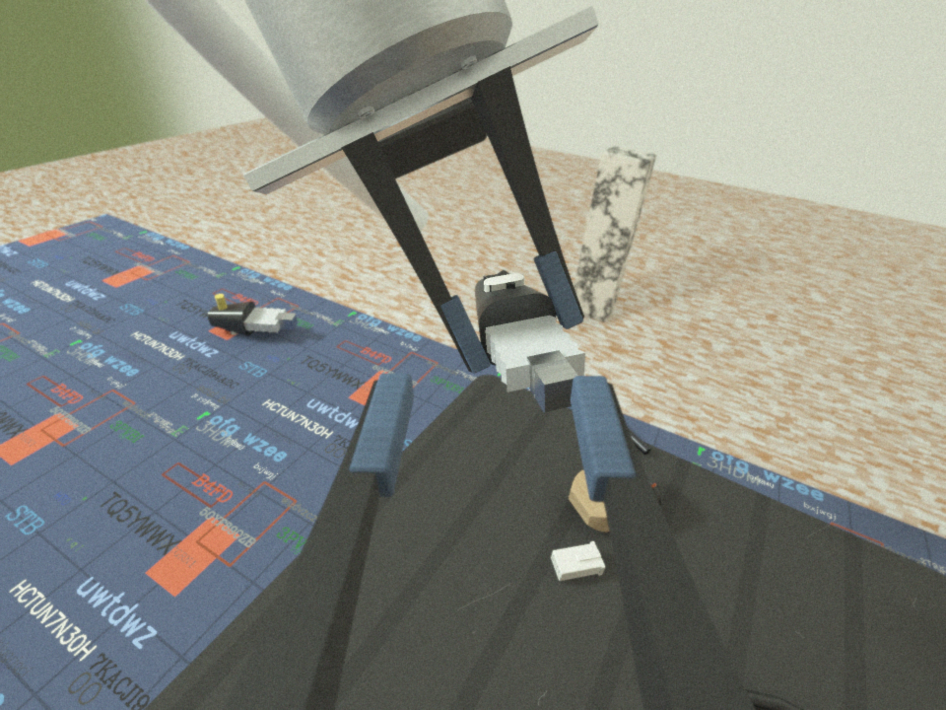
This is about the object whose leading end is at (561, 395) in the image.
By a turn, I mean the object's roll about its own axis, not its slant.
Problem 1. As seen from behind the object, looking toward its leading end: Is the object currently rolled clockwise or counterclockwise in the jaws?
counterclockwise

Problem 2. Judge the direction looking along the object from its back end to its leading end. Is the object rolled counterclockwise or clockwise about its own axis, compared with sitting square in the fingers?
counterclockwise

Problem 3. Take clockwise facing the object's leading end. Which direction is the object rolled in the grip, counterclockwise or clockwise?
clockwise

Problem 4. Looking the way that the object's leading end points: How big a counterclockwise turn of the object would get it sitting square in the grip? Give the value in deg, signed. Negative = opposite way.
-16.7
